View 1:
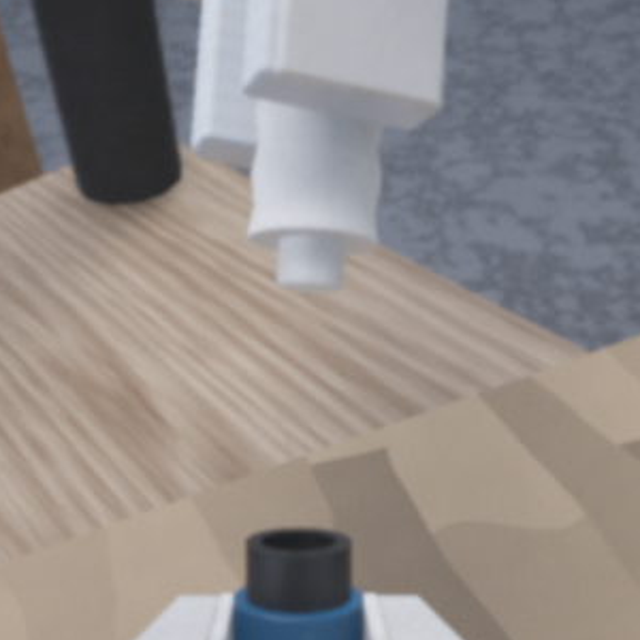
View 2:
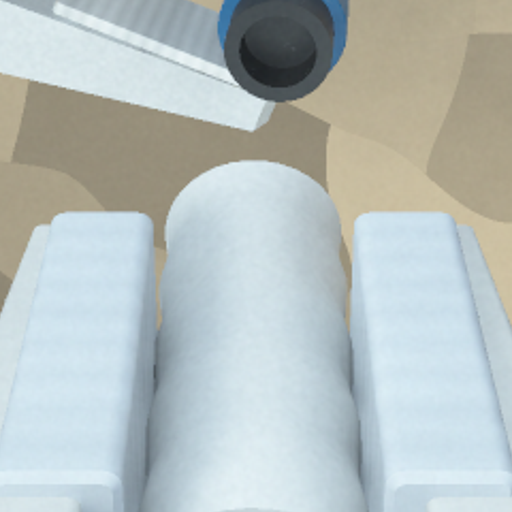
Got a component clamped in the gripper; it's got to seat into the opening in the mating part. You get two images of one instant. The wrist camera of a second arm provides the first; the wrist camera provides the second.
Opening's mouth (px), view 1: (298, 540)
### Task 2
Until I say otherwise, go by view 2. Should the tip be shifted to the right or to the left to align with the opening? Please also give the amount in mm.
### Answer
0 mm
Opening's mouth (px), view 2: (277, 52)
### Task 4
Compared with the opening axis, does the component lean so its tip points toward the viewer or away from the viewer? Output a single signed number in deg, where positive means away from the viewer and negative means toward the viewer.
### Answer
-5
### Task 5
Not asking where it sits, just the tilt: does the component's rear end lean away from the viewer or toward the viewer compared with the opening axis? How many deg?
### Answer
5° away
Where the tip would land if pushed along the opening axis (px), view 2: (278, 64)
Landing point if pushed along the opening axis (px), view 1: (309, 539)
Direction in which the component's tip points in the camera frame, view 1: [-0.06, 0.99, -0.12]
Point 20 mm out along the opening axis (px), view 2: (262, 133)
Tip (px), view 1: (309, 287)
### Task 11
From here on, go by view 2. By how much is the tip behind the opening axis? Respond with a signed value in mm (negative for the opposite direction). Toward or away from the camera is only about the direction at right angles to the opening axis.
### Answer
+1
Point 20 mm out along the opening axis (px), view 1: (298, 370)
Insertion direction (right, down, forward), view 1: [0.00, 1.00, 0.00]
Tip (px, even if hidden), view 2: (253, 197)
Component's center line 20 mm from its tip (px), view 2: (253, 354)
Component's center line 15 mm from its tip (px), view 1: (317, 164)
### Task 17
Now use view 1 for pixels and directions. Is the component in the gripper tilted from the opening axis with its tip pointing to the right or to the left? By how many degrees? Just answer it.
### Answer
3° left
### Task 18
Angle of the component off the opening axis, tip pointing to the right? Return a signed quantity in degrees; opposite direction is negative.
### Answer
-3
